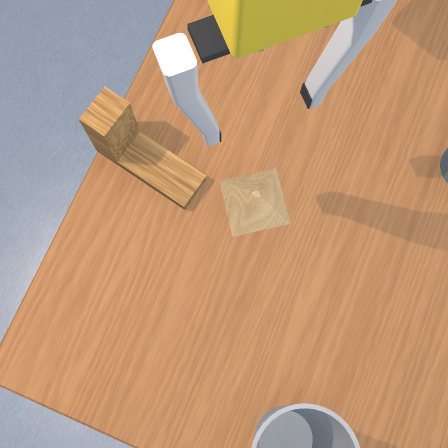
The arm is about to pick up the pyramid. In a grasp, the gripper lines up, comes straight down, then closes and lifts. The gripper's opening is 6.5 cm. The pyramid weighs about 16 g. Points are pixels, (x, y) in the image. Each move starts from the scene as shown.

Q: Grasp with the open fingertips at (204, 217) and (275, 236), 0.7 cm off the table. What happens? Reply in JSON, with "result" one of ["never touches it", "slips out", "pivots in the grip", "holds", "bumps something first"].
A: {"result": "slips out"}

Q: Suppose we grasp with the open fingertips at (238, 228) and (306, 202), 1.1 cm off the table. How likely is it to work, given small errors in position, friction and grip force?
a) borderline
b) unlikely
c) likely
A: b
